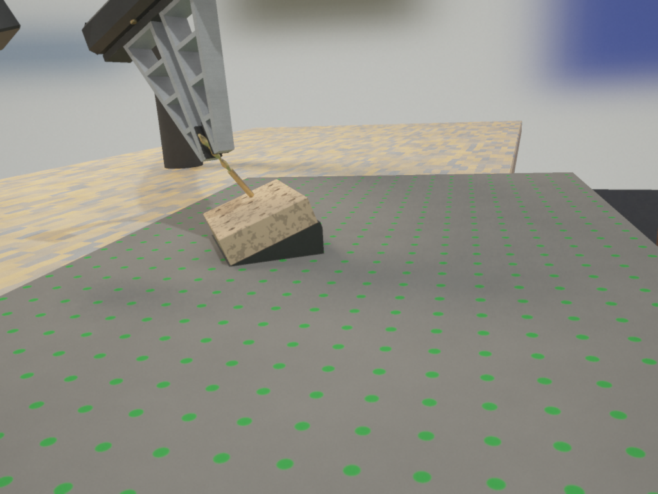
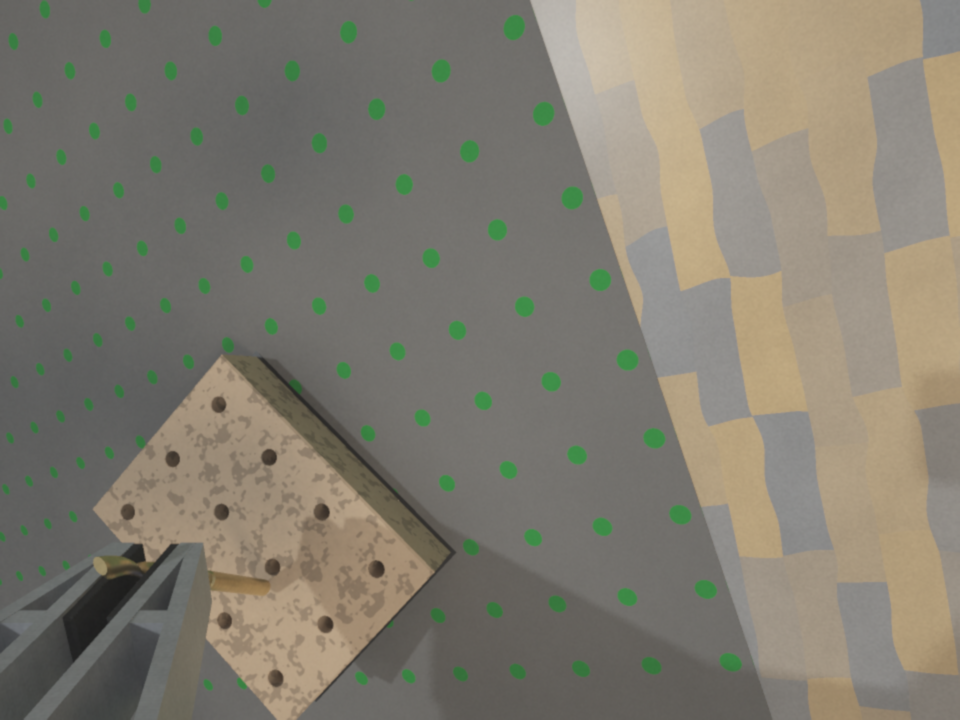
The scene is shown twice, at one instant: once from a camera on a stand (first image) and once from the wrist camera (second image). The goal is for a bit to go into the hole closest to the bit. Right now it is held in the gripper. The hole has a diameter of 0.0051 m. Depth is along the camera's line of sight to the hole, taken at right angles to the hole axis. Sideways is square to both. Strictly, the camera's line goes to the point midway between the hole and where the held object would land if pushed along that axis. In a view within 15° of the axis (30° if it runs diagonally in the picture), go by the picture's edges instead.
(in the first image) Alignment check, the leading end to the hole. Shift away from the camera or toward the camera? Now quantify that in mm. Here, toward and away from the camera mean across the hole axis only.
toward, 3.2 mm

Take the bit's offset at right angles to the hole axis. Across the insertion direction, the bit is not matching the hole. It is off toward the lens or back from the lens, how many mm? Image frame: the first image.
Back from the lens, 3.2 mm.

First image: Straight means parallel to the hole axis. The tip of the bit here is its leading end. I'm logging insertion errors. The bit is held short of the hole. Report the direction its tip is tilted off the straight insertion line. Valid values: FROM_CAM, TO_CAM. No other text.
FROM_CAM

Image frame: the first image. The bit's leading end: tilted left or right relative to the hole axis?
right

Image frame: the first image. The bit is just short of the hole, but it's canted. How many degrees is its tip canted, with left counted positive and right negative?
-14°

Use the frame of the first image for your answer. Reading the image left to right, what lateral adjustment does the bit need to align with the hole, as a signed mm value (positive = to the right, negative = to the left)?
-3.8 mm

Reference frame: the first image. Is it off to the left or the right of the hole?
right
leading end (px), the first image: [252, 195]
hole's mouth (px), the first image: [249, 202]
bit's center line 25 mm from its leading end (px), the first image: [232, 173]
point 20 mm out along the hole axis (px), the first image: [238, 179]
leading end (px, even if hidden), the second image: [263, 587]
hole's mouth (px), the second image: [272, 567]
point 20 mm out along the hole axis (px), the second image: [232, 590]
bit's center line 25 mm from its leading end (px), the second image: [214, 581]
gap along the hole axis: 3.3 mm
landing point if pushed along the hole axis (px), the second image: [269, 583]
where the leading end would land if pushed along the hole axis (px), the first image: [254, 199]
